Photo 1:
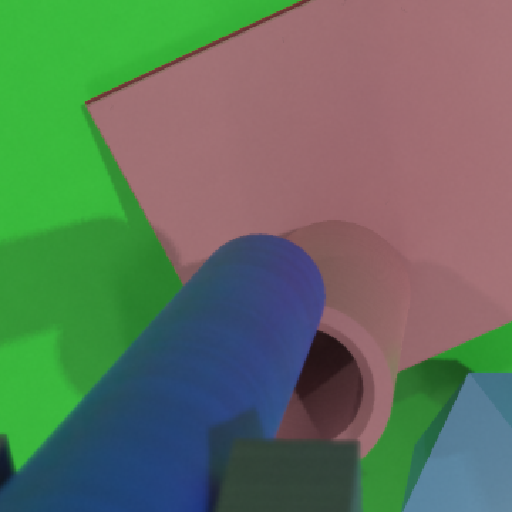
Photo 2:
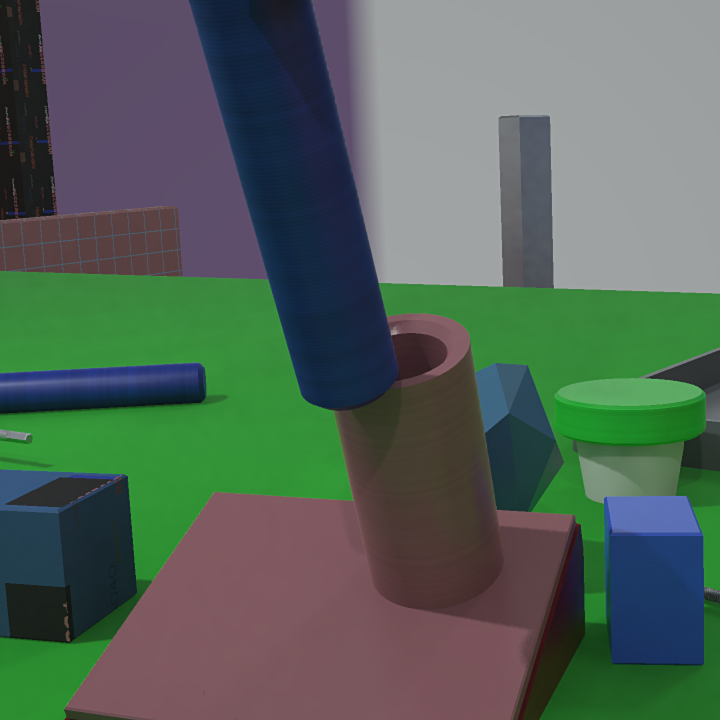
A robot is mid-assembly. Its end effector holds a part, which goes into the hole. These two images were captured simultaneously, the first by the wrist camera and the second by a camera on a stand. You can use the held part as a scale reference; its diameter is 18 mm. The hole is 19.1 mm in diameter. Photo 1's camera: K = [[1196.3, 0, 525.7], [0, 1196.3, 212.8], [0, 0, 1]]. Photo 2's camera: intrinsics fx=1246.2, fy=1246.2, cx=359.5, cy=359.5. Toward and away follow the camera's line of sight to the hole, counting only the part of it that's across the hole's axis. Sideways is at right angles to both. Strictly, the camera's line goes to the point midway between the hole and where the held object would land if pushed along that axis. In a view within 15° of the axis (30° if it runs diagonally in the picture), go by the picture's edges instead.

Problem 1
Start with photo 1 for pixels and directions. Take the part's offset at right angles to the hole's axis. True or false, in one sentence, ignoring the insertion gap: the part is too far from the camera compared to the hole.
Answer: False, it is not too far from the camera.

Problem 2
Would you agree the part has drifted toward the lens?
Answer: Yes

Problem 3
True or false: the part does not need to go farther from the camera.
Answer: False

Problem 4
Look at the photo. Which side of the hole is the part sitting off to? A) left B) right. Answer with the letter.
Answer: A

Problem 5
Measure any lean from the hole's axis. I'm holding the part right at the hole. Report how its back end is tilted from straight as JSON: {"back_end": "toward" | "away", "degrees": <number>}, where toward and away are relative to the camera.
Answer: {"back_end": "toward", "degrees": 2}

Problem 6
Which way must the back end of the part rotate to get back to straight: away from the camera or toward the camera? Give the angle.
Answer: Away from the camera, 2°
